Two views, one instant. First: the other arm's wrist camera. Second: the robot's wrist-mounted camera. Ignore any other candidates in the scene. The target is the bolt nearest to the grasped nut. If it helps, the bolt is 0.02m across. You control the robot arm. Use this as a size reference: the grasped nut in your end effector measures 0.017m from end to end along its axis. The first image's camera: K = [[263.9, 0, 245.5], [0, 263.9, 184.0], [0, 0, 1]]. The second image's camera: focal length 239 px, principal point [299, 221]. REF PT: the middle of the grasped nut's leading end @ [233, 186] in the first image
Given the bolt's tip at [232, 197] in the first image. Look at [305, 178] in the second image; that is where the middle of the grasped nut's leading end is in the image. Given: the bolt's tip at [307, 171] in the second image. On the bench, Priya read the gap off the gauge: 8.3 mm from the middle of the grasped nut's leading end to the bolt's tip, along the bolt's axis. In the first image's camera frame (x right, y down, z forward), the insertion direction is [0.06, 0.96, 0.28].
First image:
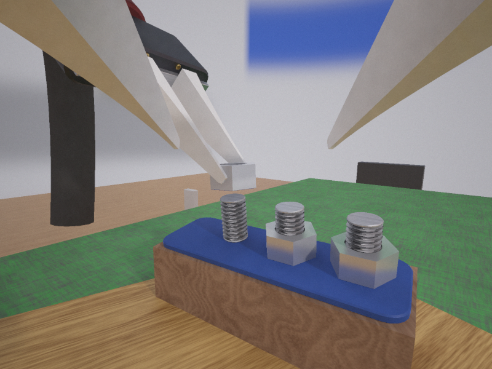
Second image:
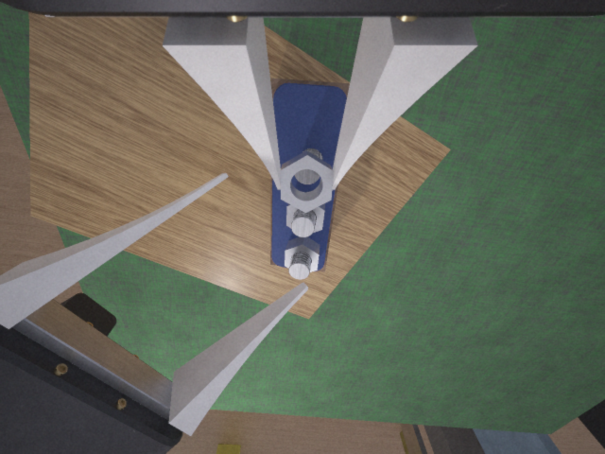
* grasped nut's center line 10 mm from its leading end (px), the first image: [233, 173]
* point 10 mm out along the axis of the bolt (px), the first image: [231, 184]
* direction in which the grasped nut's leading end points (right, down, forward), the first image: [0.04, 0.99, 0.14]
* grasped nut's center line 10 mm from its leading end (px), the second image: [306, 182]
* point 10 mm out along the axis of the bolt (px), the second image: [305, 176]
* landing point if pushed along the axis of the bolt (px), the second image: [307, 174]
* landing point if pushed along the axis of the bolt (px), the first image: [234, 197]
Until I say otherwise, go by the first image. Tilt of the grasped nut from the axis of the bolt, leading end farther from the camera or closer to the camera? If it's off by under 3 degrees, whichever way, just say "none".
closer
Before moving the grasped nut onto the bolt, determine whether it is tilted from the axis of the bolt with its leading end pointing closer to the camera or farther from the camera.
closer
